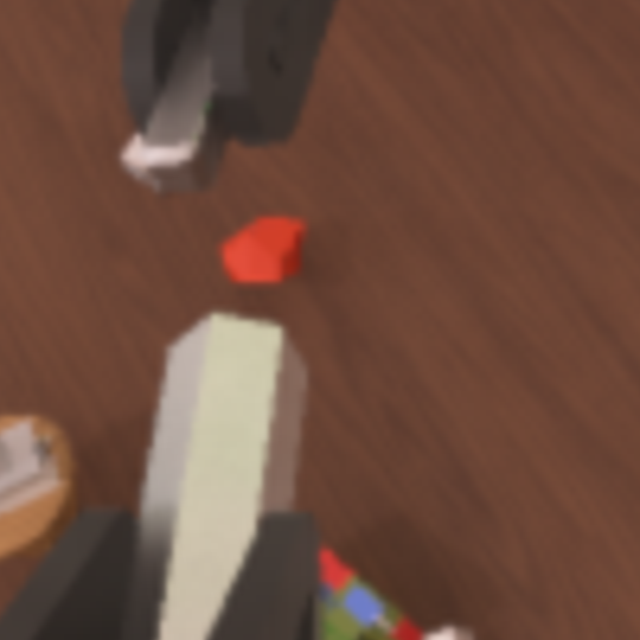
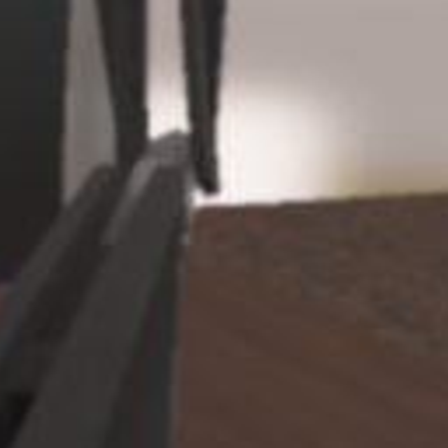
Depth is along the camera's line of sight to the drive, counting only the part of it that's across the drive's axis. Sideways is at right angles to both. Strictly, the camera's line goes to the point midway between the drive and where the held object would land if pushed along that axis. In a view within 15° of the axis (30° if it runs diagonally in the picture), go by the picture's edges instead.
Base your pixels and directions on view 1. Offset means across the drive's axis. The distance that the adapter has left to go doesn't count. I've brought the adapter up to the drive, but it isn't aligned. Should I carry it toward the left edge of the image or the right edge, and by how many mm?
The left edge, 11.6 mm

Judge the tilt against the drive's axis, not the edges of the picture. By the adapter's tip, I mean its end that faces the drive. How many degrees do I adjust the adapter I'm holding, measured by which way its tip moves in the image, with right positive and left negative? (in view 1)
4°

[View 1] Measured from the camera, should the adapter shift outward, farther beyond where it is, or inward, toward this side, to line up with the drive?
Inward
